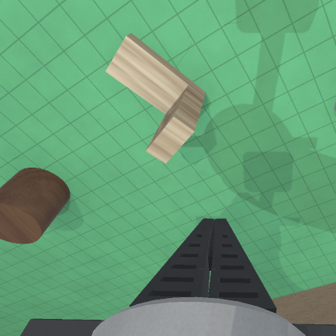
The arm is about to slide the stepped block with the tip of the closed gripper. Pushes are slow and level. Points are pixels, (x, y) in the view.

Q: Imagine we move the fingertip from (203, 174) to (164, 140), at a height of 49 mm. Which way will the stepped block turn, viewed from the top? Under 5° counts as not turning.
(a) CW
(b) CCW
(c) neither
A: a
